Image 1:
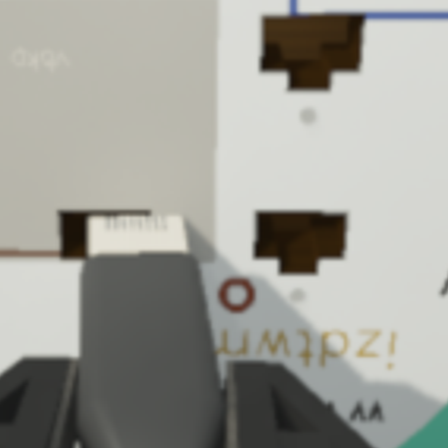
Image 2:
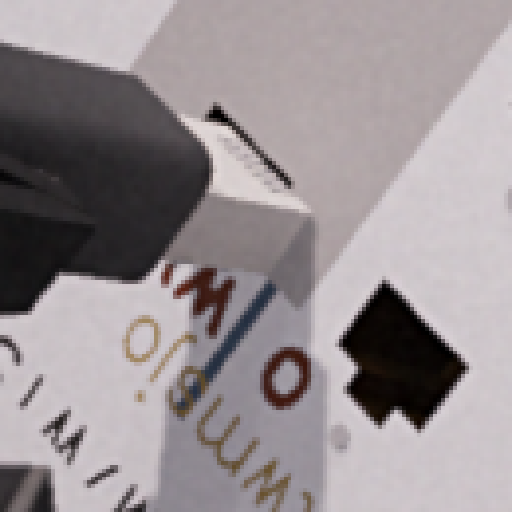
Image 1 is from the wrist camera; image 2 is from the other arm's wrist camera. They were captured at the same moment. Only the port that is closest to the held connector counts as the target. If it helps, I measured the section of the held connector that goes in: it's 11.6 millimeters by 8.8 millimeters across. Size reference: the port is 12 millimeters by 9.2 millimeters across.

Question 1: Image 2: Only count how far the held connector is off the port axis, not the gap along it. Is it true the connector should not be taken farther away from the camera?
No
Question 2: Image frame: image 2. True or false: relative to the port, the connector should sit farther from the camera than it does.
True
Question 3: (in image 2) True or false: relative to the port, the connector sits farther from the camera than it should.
False
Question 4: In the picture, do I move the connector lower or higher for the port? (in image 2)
Move it higher in the picture.
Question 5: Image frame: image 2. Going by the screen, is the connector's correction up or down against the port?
The correction is up on the screen.
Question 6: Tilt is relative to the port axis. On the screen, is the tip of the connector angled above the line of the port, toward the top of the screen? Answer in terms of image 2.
Yes
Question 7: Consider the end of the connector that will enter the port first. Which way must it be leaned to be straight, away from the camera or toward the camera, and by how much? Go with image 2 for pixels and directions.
Toward the camera, 4°
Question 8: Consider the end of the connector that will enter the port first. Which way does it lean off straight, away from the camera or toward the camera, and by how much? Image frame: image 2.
Away from the camera, 4°
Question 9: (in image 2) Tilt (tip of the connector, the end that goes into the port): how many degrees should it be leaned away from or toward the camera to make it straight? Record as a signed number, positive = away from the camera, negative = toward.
-4°
